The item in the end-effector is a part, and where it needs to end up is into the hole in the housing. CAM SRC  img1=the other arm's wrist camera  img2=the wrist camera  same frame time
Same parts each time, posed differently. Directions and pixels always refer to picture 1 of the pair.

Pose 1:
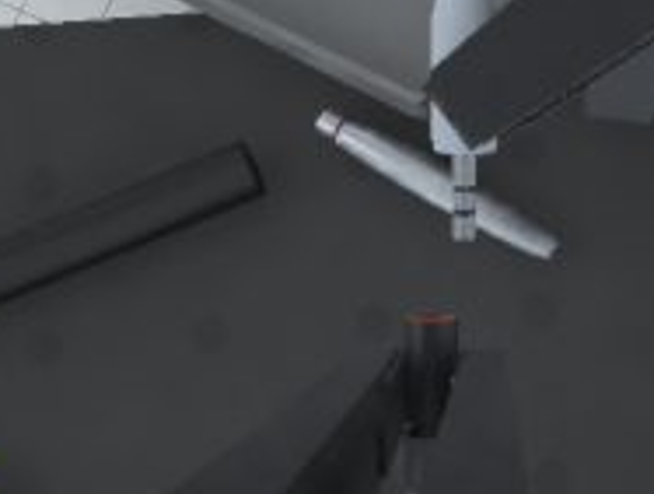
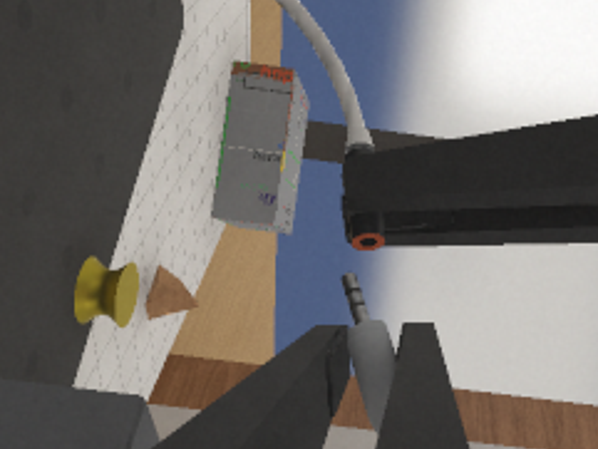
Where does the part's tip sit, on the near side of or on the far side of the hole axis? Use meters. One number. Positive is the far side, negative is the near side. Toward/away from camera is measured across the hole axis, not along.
0.0051
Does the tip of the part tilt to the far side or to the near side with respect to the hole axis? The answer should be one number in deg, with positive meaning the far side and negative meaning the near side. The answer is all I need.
11
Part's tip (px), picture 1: [464, 241]
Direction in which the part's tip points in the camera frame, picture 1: [-0.02, 0.96, 0.26]

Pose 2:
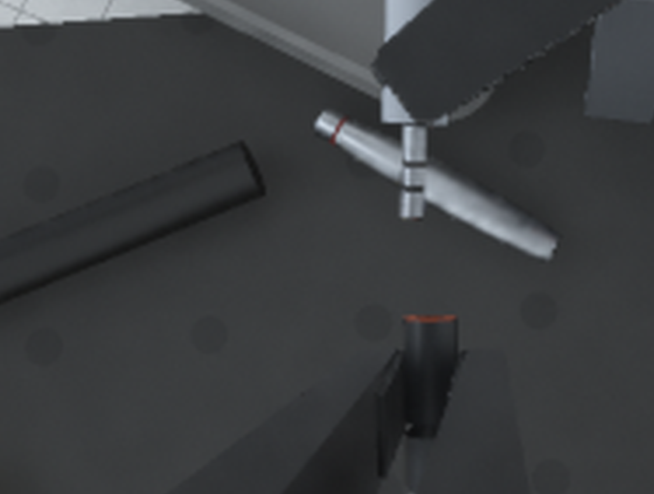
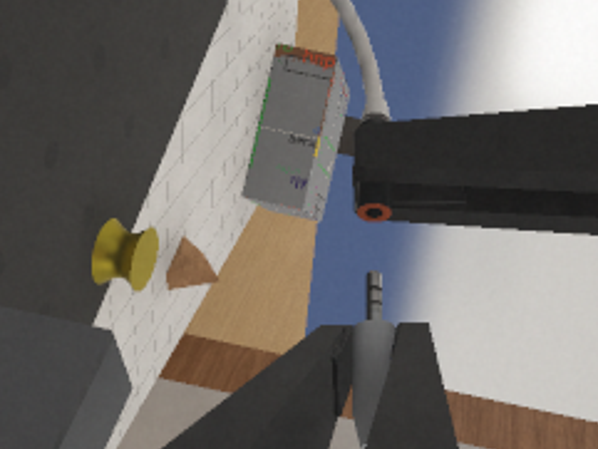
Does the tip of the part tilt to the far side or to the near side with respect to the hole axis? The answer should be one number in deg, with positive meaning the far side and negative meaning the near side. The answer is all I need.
2
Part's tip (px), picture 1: [411, 220]
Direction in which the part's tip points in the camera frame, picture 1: [-0.05, 0.99, 0.09]

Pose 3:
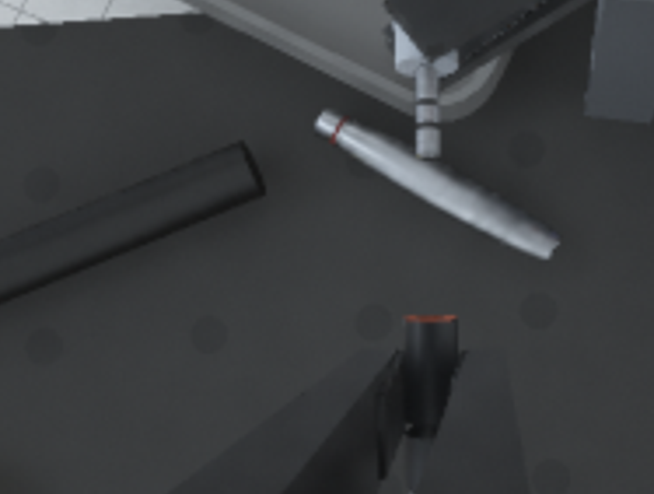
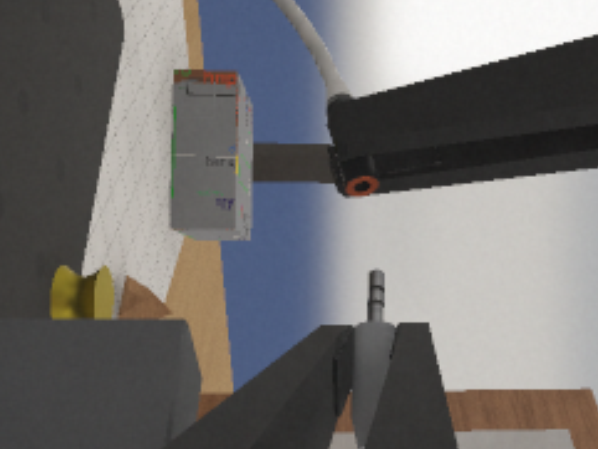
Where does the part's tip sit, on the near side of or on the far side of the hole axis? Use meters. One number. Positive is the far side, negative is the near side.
0.0018
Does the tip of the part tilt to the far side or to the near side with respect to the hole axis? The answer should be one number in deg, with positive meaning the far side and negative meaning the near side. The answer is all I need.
-13
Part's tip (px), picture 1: [428, 159]
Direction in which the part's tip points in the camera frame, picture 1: [0.03, 0.99, -0.16]

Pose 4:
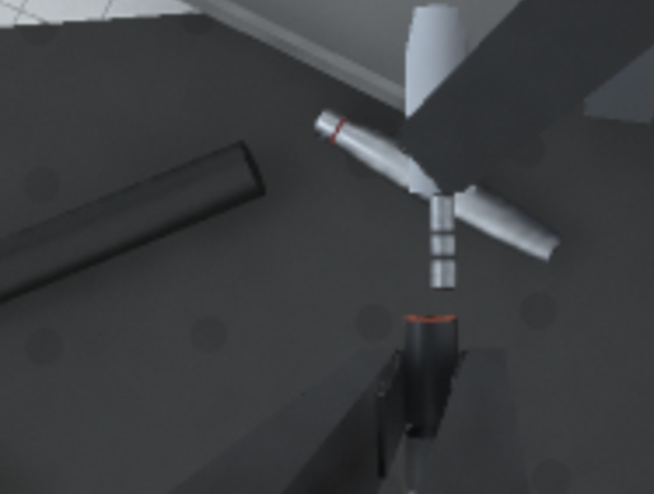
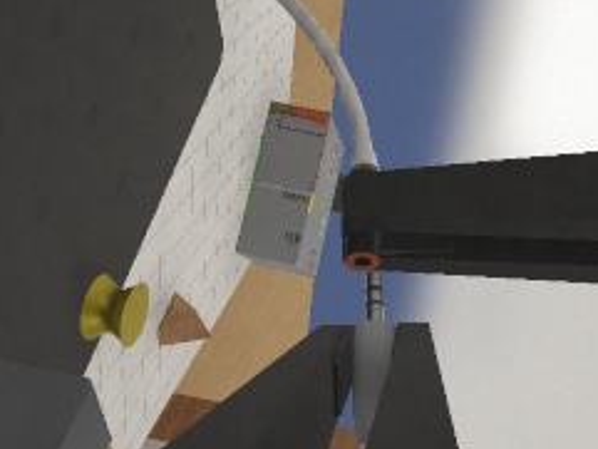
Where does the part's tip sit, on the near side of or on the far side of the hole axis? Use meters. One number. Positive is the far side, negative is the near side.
-0.0028
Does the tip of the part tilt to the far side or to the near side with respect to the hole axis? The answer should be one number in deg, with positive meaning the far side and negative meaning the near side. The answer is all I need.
1
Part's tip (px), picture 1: [444, 289]
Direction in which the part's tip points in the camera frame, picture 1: [0.02, 1.00, 0.08]
